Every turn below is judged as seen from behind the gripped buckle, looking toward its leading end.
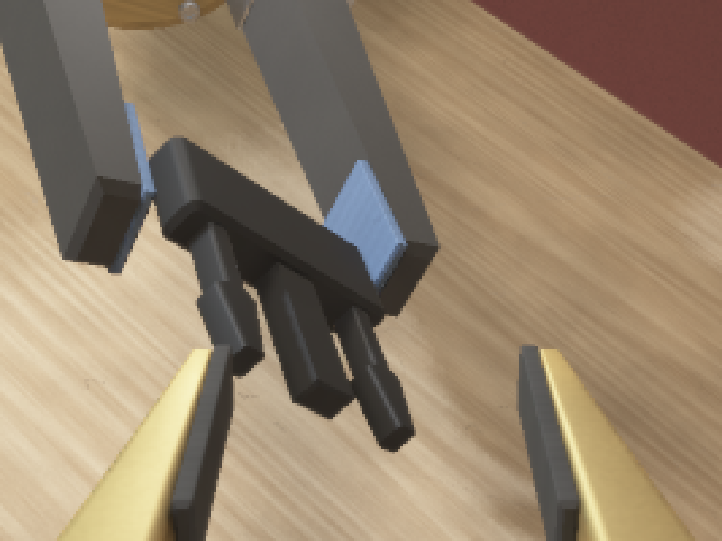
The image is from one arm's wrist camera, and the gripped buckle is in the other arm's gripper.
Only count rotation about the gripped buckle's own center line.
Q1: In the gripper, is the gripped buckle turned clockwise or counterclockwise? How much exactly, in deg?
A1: 20 degrees counterclockwise
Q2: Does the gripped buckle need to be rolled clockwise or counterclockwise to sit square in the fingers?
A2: clockwise
